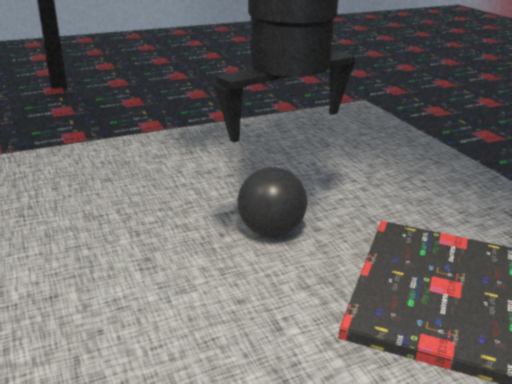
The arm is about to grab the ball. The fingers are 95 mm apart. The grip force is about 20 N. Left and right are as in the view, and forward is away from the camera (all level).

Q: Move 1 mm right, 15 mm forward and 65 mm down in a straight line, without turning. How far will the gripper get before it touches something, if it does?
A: All the way
